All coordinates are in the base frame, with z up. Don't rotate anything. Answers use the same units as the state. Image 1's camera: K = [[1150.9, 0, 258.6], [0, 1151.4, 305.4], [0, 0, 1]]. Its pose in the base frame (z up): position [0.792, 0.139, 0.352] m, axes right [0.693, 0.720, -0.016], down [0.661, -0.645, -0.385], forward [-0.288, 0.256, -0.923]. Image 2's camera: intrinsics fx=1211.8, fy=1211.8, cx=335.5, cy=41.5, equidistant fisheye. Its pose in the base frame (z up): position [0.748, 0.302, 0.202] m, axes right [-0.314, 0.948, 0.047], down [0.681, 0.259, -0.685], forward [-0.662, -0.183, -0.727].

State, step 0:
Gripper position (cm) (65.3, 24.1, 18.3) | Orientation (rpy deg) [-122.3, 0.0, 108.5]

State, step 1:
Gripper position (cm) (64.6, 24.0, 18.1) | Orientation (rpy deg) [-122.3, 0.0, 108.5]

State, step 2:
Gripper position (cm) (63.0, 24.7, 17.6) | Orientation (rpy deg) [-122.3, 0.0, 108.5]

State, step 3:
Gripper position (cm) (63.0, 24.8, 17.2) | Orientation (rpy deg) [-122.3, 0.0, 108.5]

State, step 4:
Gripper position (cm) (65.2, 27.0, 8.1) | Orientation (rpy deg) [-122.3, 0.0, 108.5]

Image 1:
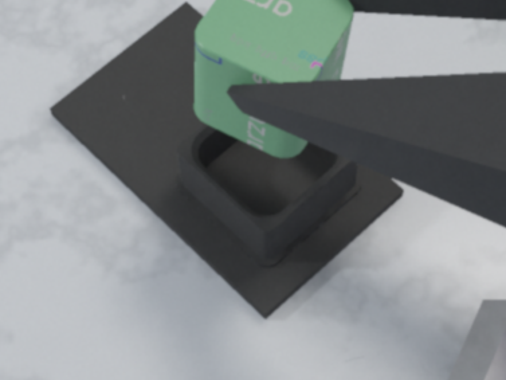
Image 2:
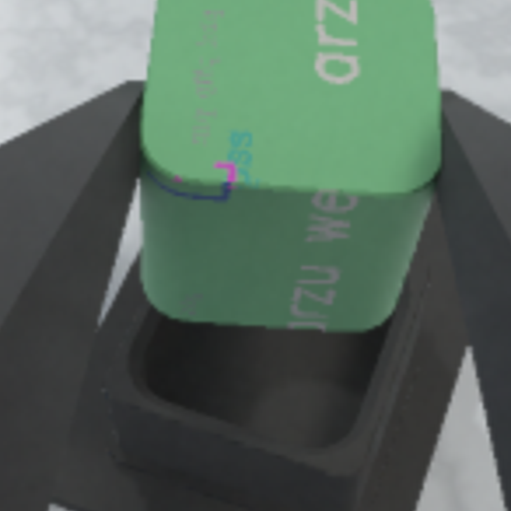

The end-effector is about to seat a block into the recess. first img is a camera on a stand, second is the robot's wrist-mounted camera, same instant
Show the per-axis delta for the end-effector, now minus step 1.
(0.6, 3.0, -10.0)
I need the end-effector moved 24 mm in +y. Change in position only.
(0.0, 2.4, 0.0)
